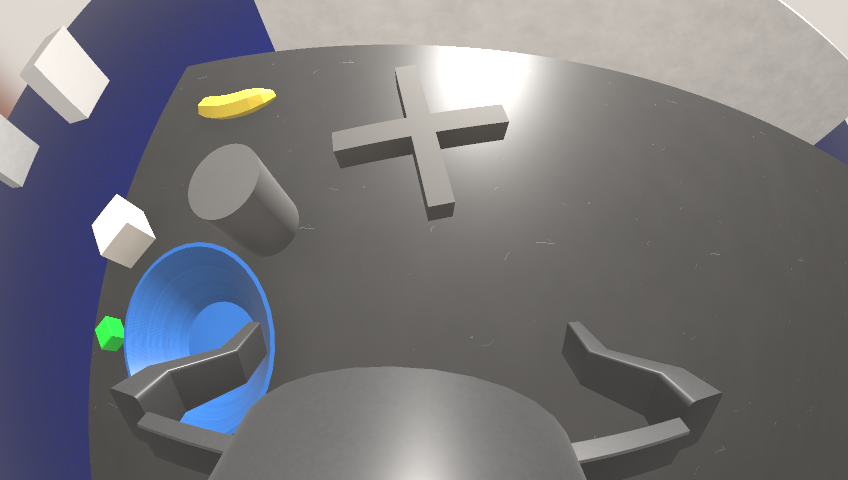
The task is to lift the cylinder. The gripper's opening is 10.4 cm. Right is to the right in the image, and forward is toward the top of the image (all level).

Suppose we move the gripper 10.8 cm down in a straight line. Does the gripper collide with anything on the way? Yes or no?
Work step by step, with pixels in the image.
Path of the gripper's tip: (411, 345) to (418, 351)
Height above the table: 16.3 cm to 5.5 cm
Nothing is in the way.
Answer: No
